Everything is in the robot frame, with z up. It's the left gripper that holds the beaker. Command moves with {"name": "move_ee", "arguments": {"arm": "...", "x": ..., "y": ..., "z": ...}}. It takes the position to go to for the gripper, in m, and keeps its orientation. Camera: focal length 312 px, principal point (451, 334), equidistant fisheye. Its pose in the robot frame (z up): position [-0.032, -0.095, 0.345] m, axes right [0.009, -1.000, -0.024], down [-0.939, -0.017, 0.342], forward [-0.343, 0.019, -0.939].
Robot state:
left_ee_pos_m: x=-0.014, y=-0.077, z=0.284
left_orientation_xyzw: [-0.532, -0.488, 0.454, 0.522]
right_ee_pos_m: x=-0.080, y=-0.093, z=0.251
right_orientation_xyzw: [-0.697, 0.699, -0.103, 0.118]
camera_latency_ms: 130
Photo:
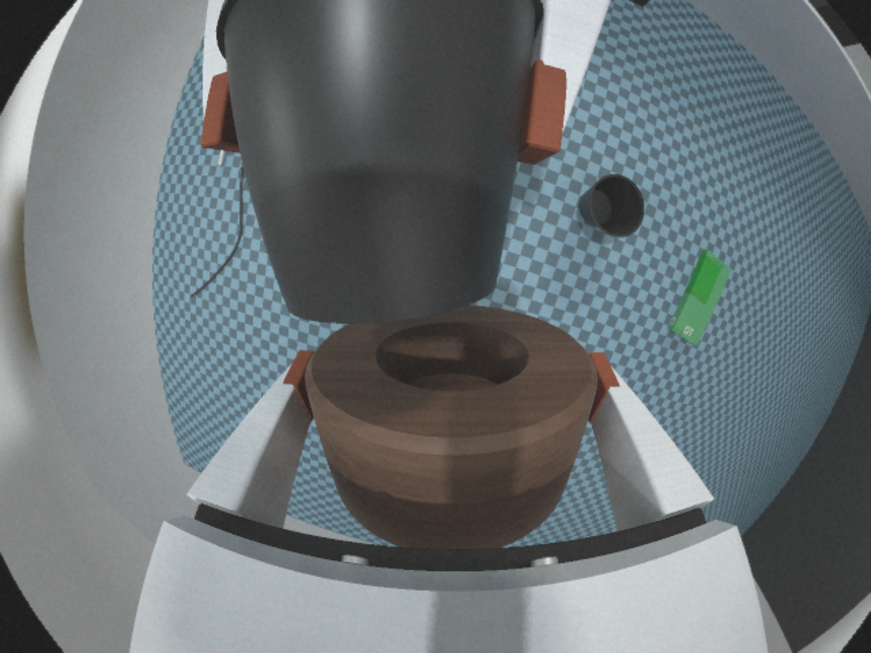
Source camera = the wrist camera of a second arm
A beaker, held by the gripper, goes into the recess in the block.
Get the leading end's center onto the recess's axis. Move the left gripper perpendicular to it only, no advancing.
{"name": "move_ee", "arguments": {"arm": "left", "x": -0.013, "y": -0.089, "z": 0.258}}
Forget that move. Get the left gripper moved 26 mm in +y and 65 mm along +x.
{"name": "move_ee", "arguments": {"arm": "left", "x": 0.051, "y": -0.051, "z": 0.284}}
